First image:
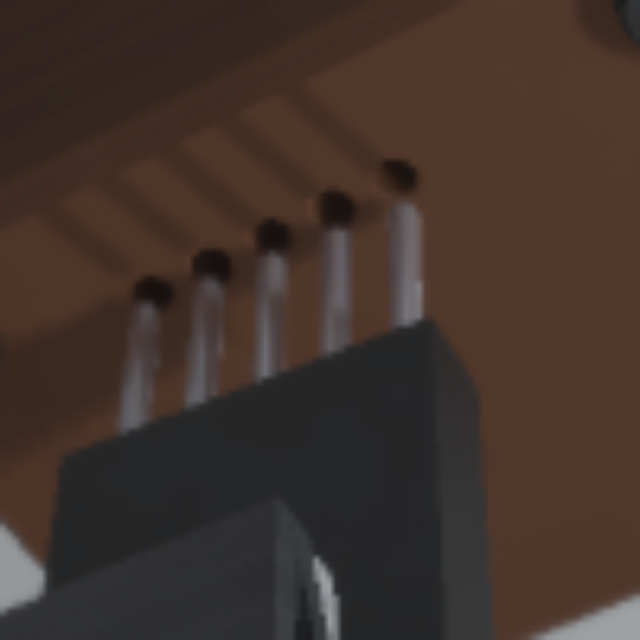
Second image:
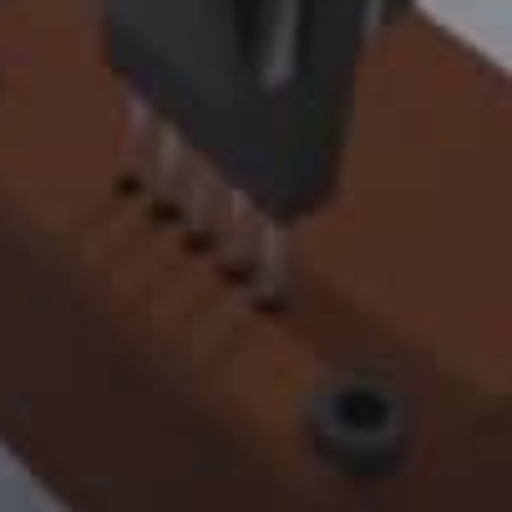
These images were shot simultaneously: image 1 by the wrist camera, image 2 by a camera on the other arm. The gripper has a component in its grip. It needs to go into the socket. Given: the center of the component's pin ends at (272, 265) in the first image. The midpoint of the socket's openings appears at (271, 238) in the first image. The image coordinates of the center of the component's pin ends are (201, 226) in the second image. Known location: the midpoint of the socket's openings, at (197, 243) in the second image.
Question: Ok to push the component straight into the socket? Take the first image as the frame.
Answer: No. Roll the component 4° anticlockwise, as seen from its rear end. Then slide it straight in.
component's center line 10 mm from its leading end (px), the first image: (266, 432)
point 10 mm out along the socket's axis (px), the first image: (264, 401)
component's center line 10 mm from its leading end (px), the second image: (214, 121)
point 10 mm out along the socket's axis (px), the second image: (209, 140)
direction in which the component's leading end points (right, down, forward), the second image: [0.01, 0.70, 0.71]
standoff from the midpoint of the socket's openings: 1.5 mm
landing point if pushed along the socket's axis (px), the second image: (199, 241)
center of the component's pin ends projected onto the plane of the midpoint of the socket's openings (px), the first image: (273, 241)
